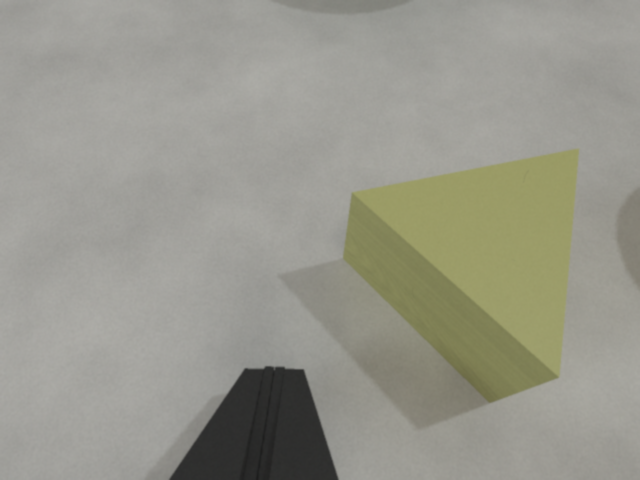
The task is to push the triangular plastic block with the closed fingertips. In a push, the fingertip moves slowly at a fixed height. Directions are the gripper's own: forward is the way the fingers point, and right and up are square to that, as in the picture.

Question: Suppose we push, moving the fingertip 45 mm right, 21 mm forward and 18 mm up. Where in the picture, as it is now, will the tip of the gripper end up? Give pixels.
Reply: [439, 283]

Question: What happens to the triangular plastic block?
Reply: It slides along with almost no turn.
